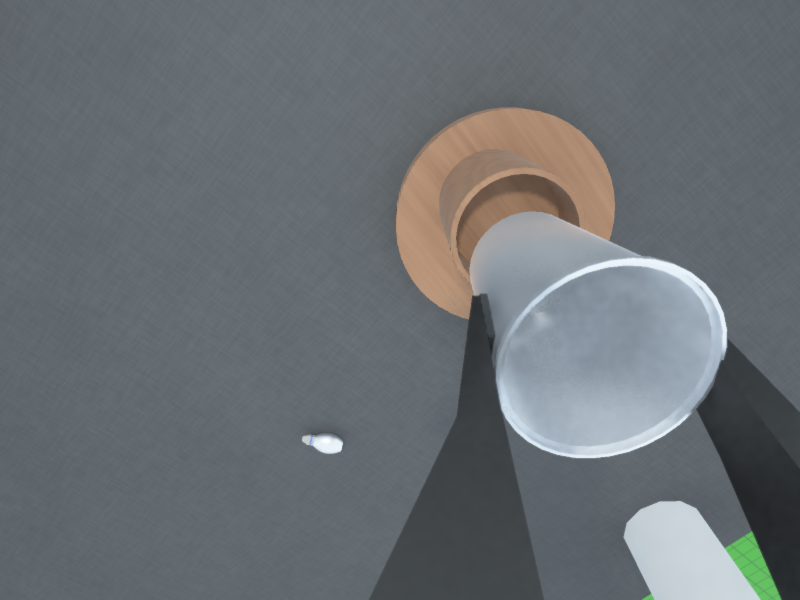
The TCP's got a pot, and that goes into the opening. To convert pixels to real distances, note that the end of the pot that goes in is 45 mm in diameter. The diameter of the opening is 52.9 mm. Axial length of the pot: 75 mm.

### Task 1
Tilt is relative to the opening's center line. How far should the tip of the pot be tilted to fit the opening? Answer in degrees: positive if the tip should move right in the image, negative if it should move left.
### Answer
+3°
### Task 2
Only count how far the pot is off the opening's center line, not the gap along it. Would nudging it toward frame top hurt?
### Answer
No
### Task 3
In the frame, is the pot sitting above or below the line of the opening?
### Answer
Below
